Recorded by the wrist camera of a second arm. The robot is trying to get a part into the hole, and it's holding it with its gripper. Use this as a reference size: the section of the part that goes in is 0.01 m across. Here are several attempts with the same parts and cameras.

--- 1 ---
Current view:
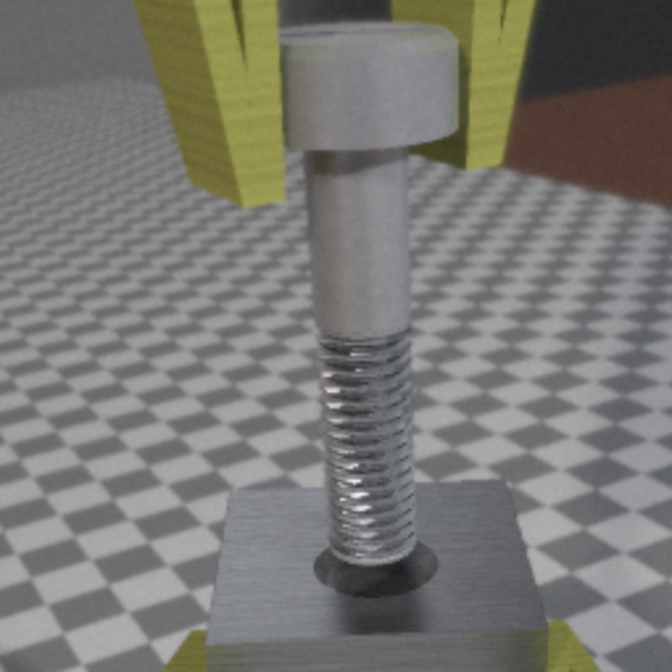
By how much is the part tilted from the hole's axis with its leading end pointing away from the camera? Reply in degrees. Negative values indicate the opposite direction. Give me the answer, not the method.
0
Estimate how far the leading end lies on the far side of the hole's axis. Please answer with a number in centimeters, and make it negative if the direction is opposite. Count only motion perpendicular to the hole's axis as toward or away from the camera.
0.03
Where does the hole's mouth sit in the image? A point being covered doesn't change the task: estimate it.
(375, 564)

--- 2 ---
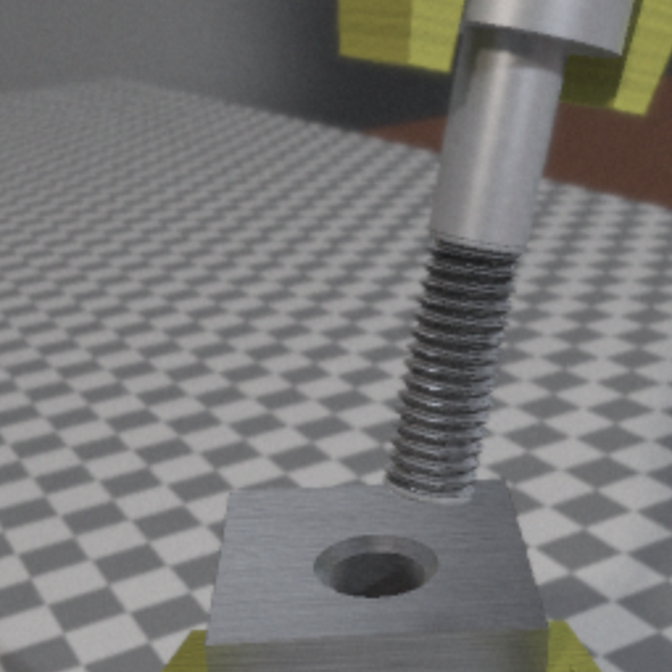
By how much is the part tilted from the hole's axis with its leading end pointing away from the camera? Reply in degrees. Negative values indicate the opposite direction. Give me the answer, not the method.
-9
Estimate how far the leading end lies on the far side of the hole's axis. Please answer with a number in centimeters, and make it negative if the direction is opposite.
-0.28
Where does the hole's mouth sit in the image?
(375, 564)
